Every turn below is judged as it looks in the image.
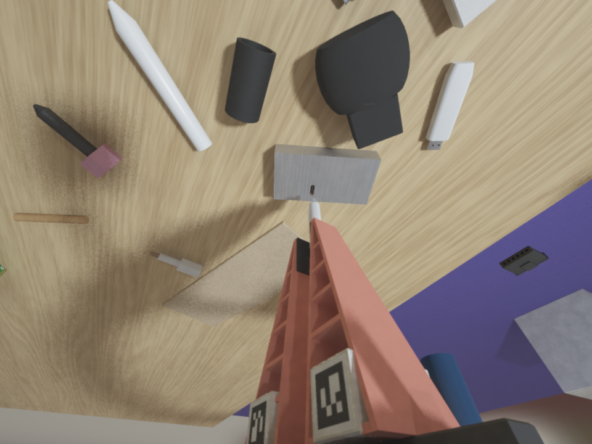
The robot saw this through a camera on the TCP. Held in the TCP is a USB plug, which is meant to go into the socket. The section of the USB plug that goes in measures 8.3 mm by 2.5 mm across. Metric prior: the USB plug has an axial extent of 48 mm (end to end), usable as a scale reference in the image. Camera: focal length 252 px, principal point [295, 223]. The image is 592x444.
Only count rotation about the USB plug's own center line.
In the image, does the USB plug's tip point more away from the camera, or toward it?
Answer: Away
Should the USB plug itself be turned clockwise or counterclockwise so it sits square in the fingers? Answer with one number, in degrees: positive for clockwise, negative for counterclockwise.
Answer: +29
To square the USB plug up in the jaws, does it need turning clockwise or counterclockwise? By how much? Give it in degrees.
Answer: 29 degrees clockwise
